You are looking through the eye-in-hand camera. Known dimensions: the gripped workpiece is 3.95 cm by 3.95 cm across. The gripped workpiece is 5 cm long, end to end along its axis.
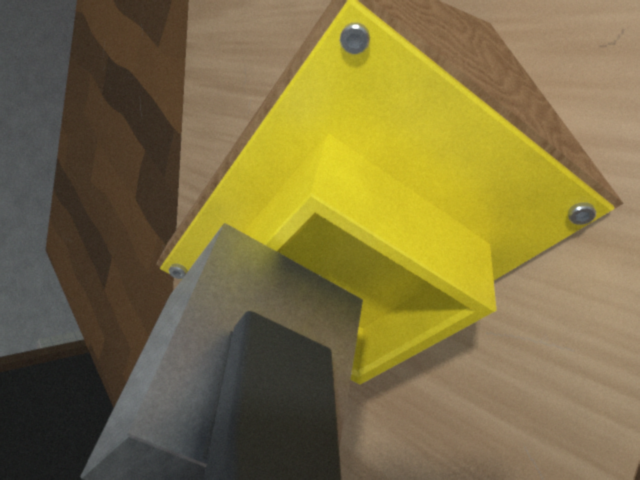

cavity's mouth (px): (340,309)
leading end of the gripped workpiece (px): (260,296)
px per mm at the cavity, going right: 3.7
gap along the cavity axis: 0.8 mm
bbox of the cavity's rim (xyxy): [227, 218, 467, 374]
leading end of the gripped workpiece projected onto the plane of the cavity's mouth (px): (261,294)

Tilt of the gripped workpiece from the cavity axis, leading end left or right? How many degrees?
1 degree right
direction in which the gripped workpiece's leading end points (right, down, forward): [0.19, -0.72, 0.67]
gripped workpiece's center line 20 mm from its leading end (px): (238,362)
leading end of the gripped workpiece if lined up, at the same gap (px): (339,311)
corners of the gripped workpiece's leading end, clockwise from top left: (224,221), (363,298), (287,353), (170,295)
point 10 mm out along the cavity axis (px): (334,340)

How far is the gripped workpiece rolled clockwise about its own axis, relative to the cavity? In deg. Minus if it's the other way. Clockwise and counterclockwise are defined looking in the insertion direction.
-1

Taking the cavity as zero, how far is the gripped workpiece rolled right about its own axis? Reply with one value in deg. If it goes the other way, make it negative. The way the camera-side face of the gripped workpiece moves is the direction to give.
-1

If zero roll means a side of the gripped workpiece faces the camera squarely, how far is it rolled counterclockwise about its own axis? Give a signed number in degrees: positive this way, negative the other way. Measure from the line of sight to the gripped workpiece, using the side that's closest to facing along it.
-17
